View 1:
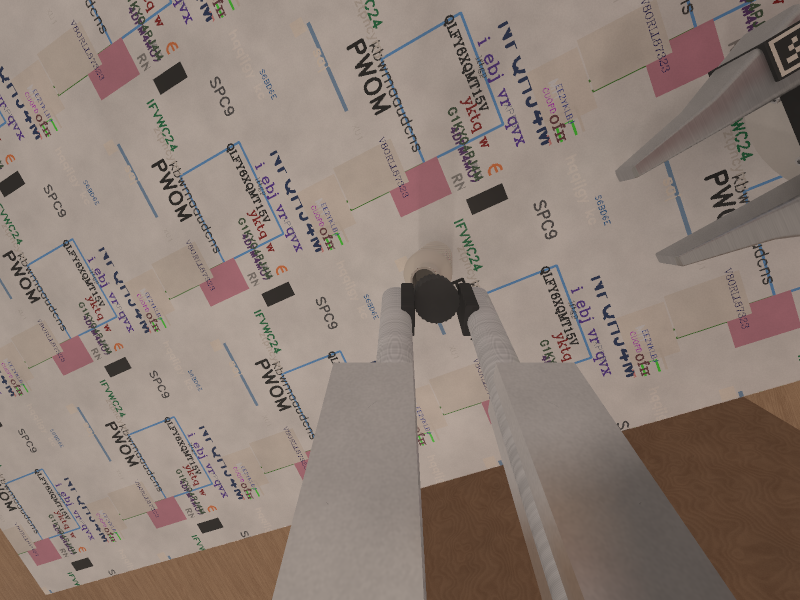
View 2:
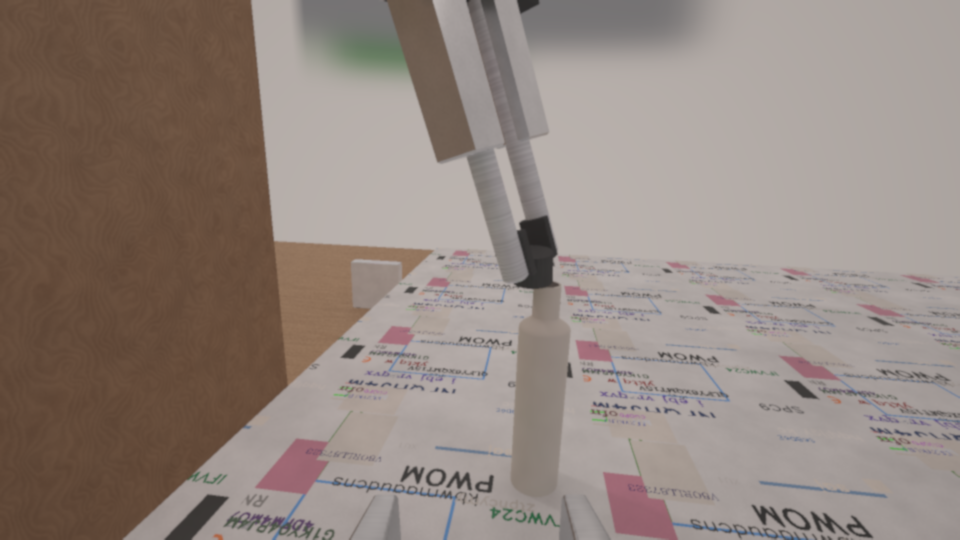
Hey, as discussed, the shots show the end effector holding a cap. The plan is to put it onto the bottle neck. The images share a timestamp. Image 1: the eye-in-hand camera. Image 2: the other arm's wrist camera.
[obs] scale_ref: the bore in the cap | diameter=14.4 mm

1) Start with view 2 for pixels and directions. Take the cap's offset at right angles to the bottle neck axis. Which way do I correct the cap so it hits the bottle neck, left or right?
right

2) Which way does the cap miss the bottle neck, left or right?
left

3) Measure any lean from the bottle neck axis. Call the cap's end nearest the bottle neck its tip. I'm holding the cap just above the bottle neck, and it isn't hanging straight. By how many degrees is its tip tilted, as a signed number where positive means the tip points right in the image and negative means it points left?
3°

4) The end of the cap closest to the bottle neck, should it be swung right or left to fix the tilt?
It should be swung left.

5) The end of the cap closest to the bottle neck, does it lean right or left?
It leans right.

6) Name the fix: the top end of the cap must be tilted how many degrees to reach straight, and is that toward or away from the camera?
8 degrees away from the camera

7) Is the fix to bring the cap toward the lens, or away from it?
Away from the lens, 1.7 mm.

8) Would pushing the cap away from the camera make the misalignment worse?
No
